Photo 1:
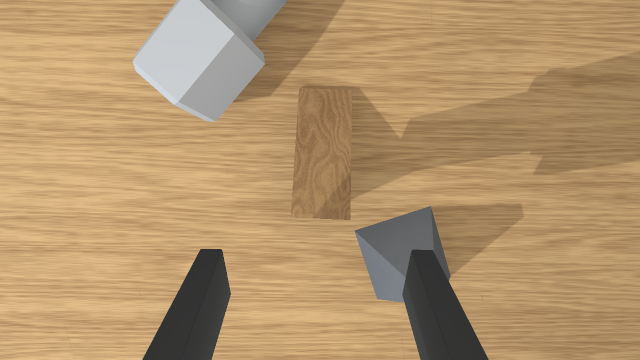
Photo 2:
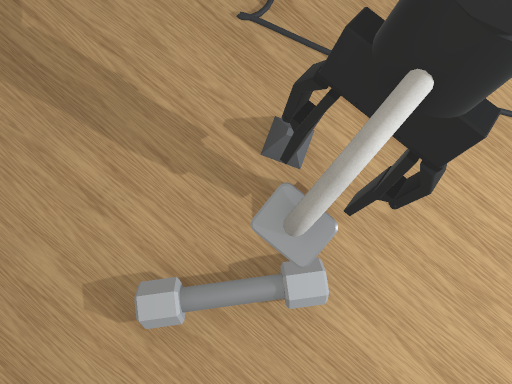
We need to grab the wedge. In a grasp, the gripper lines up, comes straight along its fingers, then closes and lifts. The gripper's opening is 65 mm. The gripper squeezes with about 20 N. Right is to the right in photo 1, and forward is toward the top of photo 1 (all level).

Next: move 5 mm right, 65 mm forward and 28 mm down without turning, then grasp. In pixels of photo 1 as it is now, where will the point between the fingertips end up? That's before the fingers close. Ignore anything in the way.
(328, 94)

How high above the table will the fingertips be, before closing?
37 mm

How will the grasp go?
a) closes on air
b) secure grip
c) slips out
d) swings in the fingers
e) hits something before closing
a

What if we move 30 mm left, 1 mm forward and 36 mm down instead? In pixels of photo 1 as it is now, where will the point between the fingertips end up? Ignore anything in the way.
(252, 236)

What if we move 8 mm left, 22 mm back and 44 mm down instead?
(301, 272)

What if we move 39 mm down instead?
(317, 235)

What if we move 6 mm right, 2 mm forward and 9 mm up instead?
(333, 281)
